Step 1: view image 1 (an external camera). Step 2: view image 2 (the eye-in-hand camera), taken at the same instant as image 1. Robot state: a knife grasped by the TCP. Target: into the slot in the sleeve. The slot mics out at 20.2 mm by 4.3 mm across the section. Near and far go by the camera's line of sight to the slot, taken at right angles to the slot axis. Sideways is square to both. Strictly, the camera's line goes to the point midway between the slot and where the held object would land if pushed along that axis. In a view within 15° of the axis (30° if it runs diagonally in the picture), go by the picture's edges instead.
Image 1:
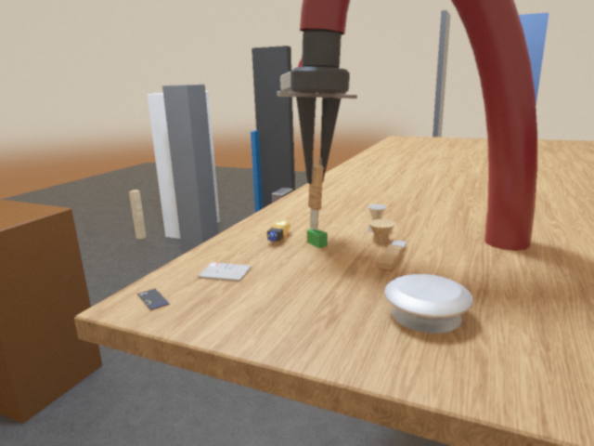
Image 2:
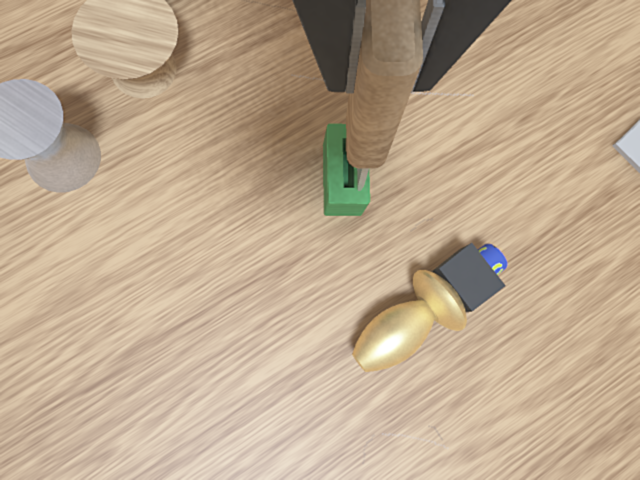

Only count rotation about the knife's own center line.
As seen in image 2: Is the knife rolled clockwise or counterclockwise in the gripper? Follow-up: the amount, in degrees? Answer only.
0°
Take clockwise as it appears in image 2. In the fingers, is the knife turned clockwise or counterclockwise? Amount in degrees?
0°
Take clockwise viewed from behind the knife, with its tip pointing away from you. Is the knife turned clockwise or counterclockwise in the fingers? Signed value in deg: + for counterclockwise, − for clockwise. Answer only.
0
